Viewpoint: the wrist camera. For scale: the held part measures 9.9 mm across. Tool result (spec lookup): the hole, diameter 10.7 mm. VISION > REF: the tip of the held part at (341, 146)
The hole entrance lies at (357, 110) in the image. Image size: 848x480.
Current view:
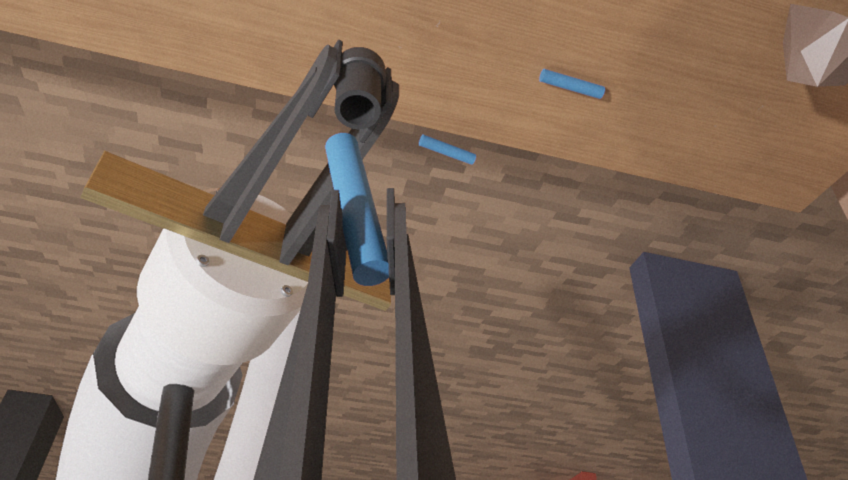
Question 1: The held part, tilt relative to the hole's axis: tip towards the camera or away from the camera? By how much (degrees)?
1 deg towards

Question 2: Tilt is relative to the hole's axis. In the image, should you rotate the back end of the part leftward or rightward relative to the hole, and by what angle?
Leftward, 12°

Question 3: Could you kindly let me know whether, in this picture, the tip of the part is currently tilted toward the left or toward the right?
The tip is tilted toward the left.

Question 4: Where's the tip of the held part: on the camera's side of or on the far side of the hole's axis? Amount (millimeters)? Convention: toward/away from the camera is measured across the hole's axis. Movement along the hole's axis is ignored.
8 mm to the far side

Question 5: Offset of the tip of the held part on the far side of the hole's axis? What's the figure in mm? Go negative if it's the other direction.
8

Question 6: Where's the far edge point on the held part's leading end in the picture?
(340, 158)

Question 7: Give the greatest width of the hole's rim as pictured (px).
35

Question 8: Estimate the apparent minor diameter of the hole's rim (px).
30

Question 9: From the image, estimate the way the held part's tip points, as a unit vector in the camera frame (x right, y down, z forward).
[-0.24, -0.72, 0.65]

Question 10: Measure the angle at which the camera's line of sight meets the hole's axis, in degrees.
33

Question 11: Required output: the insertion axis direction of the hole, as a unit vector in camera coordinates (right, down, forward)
[-0.04, -0.71, 0.70]

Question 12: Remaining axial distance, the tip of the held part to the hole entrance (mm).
8 mm

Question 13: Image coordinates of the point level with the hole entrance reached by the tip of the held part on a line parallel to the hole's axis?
(343, 129)

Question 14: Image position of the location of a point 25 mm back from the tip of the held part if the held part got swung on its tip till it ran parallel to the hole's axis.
(336, 201)

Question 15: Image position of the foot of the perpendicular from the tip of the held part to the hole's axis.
(356, 126)
